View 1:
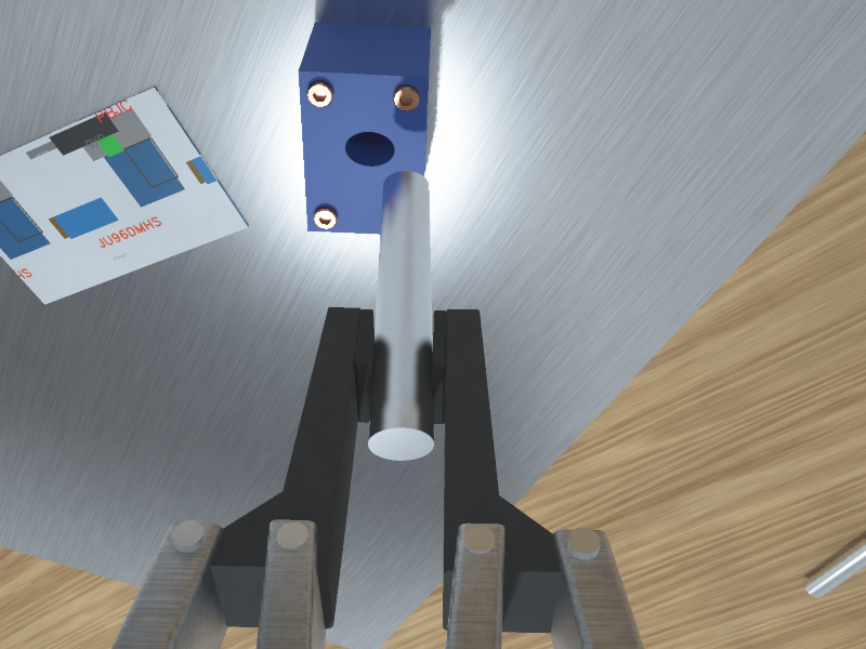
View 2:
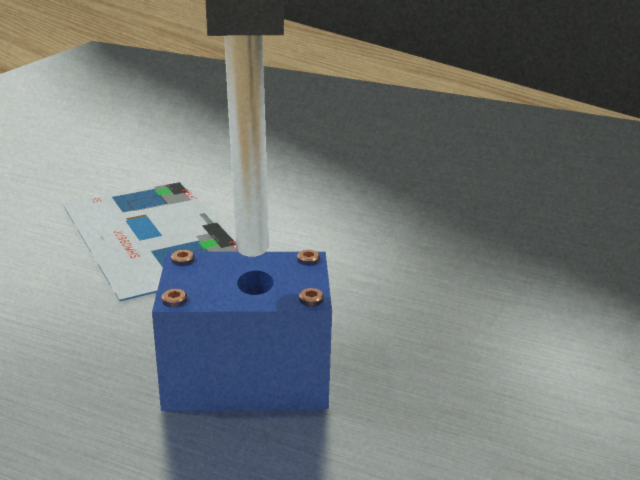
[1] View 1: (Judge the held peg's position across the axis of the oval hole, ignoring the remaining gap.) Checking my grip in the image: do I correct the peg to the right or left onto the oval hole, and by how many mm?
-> Left, 11 mm
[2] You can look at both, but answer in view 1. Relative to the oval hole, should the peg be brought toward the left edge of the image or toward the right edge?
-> It should be brought toward the left edge.
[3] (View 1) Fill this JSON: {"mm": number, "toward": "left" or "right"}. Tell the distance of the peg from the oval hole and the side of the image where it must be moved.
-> {"mm": 11, "toward": "left"}
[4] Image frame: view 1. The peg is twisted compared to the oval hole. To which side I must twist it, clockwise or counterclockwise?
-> Clockwise
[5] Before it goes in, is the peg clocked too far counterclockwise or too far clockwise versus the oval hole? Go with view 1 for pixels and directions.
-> counterclockwise
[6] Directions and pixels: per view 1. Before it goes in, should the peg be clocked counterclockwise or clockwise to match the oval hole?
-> clockwise
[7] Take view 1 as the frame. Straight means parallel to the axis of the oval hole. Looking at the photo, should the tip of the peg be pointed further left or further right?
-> It should be pointed further right.
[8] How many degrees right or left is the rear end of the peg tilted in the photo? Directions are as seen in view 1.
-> 2° right.
